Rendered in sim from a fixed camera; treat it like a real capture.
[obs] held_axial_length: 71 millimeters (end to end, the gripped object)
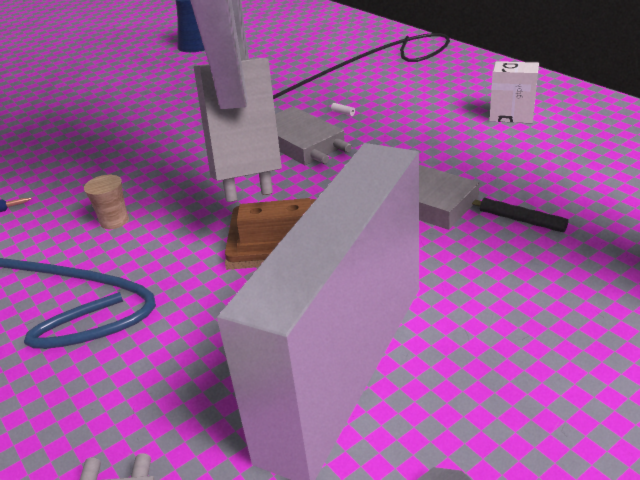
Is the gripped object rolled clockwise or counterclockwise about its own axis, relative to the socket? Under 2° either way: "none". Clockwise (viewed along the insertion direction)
counterclockwise
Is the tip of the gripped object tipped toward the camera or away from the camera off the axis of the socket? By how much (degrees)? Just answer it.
14.6° toward
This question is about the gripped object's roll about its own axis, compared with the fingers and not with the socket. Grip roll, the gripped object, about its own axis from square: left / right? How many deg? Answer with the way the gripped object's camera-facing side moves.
25.0° right
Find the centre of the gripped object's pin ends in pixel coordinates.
(249, 197)
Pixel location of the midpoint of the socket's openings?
(274, 209)
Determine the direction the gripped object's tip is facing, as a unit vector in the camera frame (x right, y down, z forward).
[0.10, 0.95, 0.30]
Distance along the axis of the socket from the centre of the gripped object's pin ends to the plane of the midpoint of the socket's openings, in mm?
9.2 mm
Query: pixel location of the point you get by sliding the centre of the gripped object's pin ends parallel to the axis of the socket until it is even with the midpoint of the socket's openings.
(252, 212)
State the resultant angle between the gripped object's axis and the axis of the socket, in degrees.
14.7
